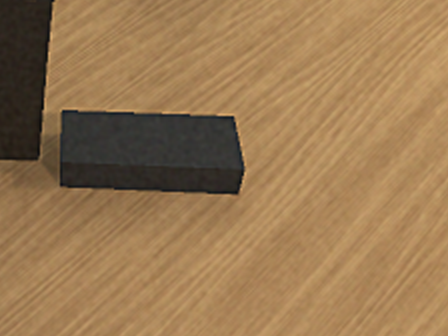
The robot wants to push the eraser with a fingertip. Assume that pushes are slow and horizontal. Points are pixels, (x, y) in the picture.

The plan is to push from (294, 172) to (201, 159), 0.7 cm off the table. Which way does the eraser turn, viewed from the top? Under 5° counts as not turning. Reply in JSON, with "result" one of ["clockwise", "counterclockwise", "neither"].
{"result": "neither"}

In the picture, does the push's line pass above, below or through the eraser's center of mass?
Through it

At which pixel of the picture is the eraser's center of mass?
(147, 151)

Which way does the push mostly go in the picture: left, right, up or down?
left
